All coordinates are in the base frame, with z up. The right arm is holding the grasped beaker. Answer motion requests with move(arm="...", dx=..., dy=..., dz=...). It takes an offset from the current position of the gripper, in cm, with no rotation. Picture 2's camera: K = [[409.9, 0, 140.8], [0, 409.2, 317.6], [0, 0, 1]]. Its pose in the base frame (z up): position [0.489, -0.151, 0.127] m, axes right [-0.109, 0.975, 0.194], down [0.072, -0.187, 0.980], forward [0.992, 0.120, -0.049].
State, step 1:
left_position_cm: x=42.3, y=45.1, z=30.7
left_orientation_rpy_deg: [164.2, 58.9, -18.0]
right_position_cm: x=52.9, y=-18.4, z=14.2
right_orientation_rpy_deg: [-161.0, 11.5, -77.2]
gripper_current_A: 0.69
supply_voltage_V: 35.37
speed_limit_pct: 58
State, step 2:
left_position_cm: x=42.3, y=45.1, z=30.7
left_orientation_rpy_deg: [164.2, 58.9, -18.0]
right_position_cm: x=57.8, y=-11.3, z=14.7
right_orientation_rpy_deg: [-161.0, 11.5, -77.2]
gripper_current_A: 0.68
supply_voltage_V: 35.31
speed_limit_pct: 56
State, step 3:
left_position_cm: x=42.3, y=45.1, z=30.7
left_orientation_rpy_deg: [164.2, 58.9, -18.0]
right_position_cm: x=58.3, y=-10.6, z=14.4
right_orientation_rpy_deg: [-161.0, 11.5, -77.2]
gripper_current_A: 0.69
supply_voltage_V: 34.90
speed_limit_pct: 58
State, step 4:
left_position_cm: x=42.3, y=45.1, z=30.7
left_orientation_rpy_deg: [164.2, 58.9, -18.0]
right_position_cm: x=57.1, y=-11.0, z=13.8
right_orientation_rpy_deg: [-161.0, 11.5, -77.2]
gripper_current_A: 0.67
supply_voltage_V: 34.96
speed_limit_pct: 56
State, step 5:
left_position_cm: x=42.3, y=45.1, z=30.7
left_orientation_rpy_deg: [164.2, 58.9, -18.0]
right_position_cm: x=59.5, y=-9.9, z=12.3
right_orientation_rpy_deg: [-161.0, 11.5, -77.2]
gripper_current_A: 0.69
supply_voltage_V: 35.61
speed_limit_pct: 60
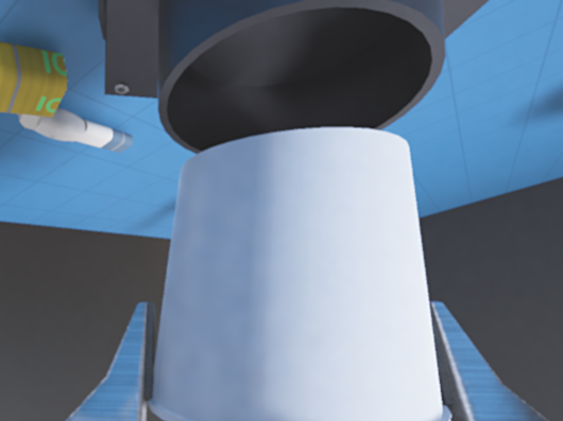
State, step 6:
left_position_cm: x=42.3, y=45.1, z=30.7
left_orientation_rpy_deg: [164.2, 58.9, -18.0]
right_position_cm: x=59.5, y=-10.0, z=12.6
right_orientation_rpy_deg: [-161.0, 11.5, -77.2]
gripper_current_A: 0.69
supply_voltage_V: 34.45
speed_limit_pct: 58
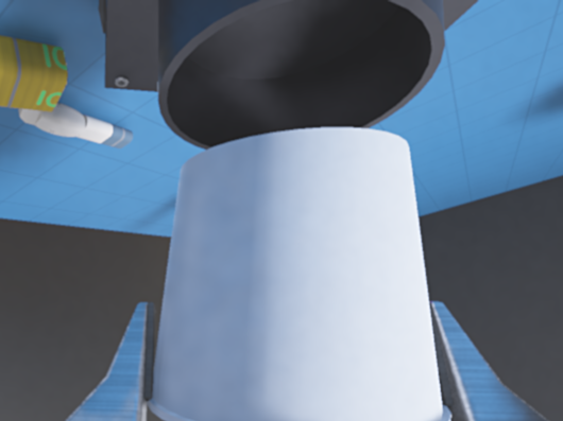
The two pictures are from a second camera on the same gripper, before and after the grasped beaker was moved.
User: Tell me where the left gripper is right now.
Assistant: x=42.3, y=45.1, z=30.7
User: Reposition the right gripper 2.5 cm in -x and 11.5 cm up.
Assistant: move(arm="right", dx=-2.5, dy=0.0, dz=11.5)
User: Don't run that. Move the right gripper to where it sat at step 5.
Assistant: move(arm="right", dx=0.0, dy=0.1, dz=-0.3)
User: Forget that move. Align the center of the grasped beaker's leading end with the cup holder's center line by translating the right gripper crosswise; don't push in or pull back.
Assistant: move(arm="right", dx=-0.7, dy=-0.3, dz=-0.1)
